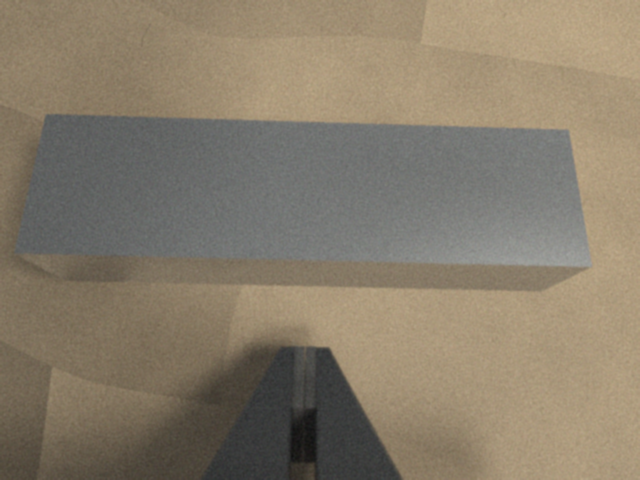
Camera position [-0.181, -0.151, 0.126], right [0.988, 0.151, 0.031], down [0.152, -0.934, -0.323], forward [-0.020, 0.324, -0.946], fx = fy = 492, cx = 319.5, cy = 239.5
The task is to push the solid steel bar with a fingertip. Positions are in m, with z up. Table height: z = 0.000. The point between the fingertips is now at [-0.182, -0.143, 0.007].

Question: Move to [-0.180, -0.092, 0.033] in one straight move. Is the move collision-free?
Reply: No.
